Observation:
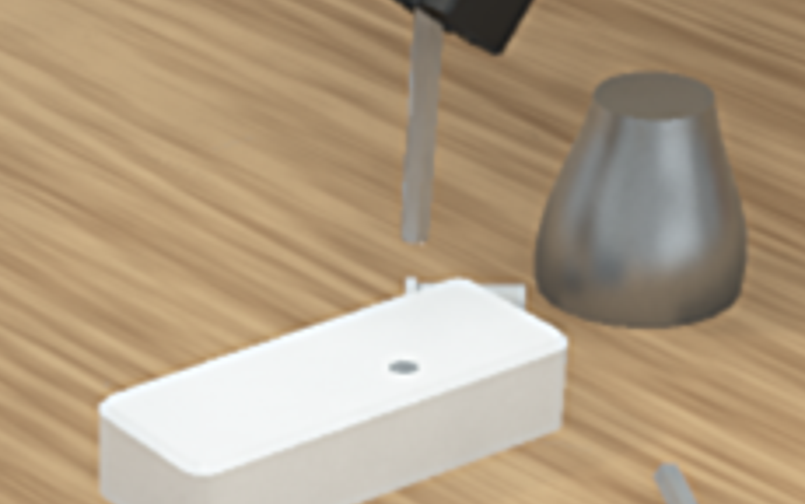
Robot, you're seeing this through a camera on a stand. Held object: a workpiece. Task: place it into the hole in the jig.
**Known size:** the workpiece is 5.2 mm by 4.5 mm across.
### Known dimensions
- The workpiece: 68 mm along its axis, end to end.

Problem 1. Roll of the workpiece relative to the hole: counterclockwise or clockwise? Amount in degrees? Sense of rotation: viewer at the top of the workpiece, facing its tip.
Can't tell exactly from this view: somewhere between 37 degrees clockwise and 16 degrees counterclockwise. A closer look or another angle would help.

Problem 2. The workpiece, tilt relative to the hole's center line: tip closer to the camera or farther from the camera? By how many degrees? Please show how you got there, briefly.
If it were straight, the workpiece would be seen about 65° from end-on
It's seen about 63° from end-on
Its top leans 65 - 63 = 2° closer to the camera, so its tip points farther from the camera
Answer: 2 degrees farther

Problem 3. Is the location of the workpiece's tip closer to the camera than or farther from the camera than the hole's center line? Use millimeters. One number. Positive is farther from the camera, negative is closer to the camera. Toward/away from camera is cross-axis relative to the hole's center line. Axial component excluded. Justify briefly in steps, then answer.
Tip at (414, 237), hole at (403, 367)
Gap along the axis ≈ 24.6 mm
Pushed straight in, it lands at (408, 368)
Its miss has a component of 0.8 px closer to the camera
Scale that way ≈ 2.69 px/mm
Offset = 0.8 / 2.69 = 0.3 mm
Answer: -0.3

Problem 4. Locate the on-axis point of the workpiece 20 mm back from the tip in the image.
(421, 128)

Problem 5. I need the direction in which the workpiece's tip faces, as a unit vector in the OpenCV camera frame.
[0.01, 0.78, 0.62]

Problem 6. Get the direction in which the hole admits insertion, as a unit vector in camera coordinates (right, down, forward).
[0.03, 0.80, 0.60]

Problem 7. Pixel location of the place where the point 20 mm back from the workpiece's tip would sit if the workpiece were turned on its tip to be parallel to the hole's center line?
(419, 127)

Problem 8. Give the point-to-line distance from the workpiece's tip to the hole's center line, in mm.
0.9
